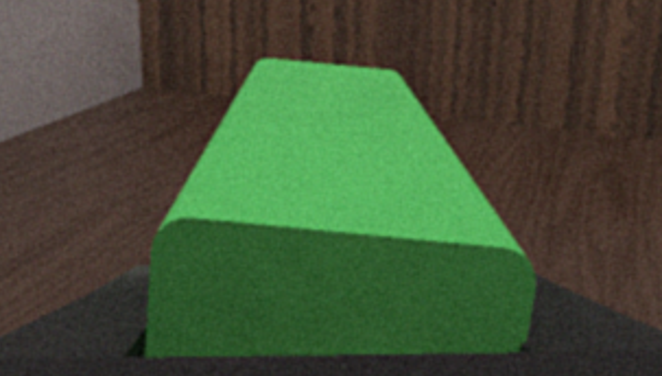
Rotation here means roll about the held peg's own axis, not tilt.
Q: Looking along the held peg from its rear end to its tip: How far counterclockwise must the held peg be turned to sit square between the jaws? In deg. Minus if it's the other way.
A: 7
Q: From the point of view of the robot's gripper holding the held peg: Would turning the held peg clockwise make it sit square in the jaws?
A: No
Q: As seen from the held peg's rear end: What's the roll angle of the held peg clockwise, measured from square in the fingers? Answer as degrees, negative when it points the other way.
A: 7
